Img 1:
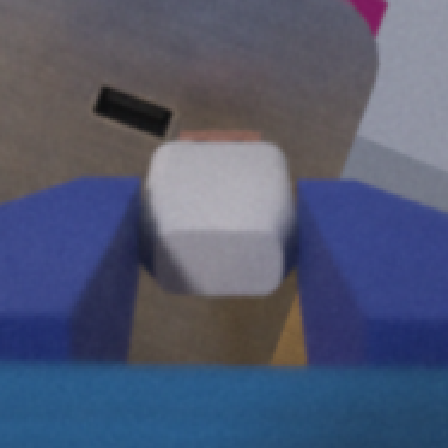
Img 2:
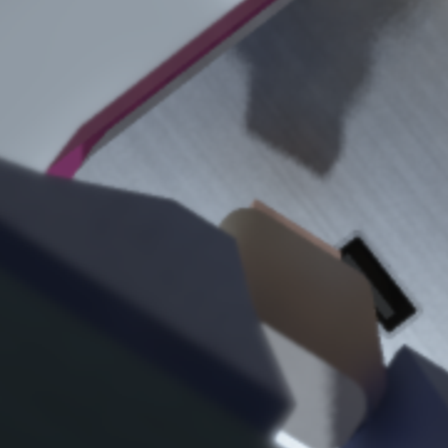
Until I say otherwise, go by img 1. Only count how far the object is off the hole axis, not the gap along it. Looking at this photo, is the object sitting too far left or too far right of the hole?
It's sitting too far right.

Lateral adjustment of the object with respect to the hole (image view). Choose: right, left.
Left

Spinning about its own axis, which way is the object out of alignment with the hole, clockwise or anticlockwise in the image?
It's out anticlockwise.

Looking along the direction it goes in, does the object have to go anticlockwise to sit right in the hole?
No
